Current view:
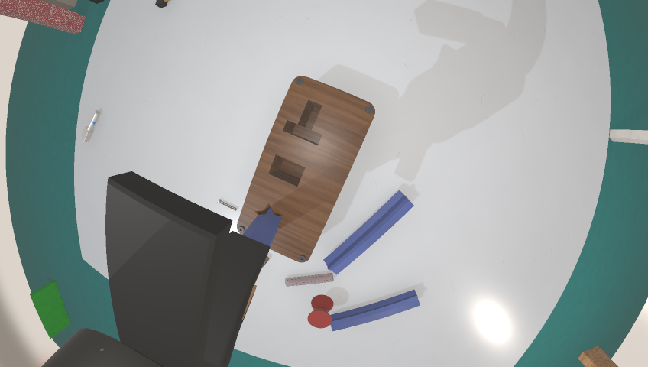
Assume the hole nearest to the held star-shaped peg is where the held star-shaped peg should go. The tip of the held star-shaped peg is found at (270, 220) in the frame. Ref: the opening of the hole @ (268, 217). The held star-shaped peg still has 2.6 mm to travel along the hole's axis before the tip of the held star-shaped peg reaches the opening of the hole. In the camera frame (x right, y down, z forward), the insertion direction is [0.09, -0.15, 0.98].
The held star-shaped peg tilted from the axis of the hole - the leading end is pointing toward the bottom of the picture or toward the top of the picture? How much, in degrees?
up, 2°
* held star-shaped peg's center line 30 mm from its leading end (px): (261, 234)
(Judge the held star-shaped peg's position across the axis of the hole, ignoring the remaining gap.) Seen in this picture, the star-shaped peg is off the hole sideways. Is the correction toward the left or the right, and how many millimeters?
Toward the left, 2 mm
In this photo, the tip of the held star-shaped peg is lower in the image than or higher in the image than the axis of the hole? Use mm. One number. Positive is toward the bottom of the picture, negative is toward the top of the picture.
+1
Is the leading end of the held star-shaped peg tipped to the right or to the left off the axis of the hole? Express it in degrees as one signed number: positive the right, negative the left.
-5
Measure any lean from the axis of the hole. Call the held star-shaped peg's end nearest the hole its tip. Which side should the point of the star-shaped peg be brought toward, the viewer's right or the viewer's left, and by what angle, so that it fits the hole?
The viewer's right, 5°
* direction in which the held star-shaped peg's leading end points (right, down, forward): [0.00, -0.20, 0.98]
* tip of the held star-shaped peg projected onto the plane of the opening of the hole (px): (271, 219)
